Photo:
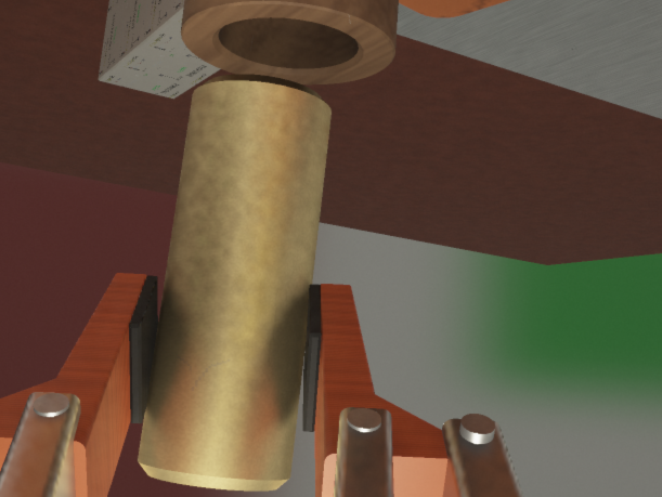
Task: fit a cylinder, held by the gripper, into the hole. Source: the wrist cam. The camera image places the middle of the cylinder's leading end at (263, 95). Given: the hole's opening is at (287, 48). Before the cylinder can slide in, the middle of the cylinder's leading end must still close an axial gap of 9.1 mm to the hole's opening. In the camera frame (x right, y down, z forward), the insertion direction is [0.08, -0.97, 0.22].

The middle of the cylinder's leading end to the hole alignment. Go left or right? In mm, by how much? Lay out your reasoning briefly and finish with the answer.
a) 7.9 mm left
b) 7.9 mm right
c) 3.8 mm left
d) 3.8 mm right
Leading end at (263, 95), hole at (287, 48)
Gap along the axis ≈ 9.1 mm
Pushed straight in, it lands at (267, 50)
Its miss has a component of 19.8 px left
Scale that way ≈ 5.2 px/mm
Offset = 19.8 / 5.2 = 3.8 mm
Final answer: d

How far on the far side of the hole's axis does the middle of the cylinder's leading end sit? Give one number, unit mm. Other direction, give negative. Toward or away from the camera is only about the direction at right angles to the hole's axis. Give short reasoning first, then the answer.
Leading end at (263, 95), hole at (287, 48)
Gap along the axis ≈ 9.1 mm
Pushed straight in, it lands at (267, 50)
Its miss has a component of 3.7 px away from the camera
Scale that way ≈ 1.9 px/mm
Offset = 3.7 / 1.9 = 1.9 mm
Final answer: 1.9

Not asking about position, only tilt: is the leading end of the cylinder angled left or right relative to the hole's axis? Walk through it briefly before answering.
Leading end at (263, 95)
50 mm back along its center line: (228, 359)
If it were straight, that would be at (237, 360)
The difference has a component of 8.6 px left
At about 5.61 px/mm, that's 8.6 / 5.61 = 1.5 mm
Its back end leans asin(1.5 / 50) = 2° that way, so its leading end points right
Final answer: right

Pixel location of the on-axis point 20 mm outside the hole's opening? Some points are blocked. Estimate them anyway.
(278, 149)

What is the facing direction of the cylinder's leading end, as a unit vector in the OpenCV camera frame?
[0.11, -0.97, 0.23]

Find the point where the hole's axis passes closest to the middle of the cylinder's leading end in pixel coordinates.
(283, 94)
